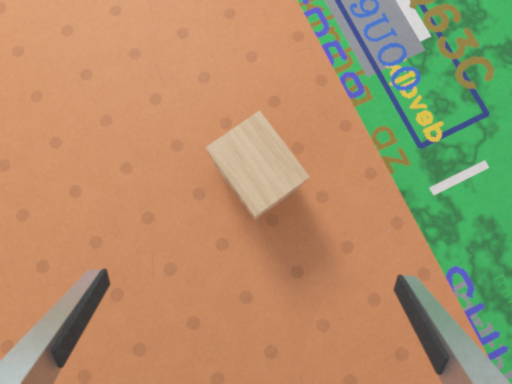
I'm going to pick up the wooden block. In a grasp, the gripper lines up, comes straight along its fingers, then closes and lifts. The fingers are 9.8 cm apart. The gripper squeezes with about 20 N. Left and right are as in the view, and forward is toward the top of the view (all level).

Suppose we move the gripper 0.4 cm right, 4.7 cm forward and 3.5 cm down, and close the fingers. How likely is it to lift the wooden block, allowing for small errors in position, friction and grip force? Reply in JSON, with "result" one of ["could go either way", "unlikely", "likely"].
{"result": "likely"}

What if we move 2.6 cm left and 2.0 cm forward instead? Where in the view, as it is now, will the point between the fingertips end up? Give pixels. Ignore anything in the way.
(179, 219)
